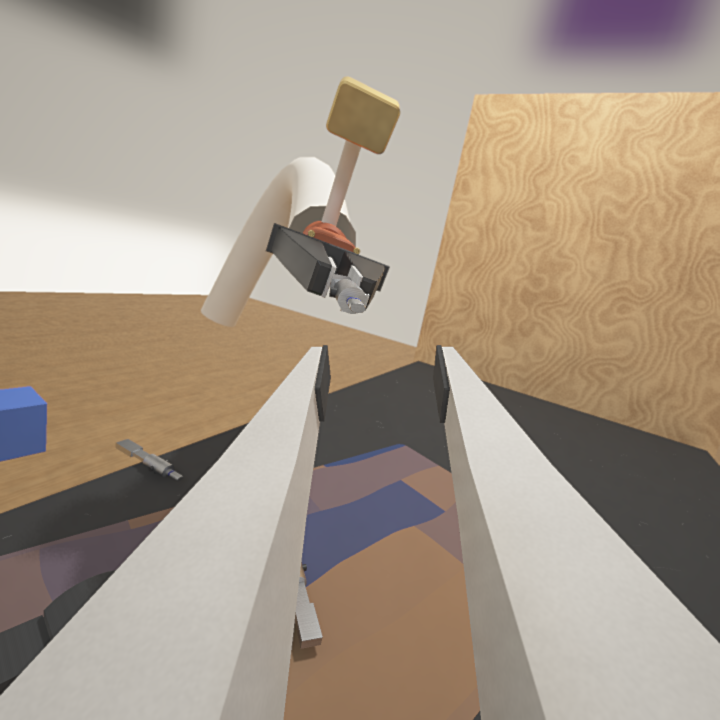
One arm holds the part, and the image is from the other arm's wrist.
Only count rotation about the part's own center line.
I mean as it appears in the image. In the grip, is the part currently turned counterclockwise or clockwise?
Counterclockwise
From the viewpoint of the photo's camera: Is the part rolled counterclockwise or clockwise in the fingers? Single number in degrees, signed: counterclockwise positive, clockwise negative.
9
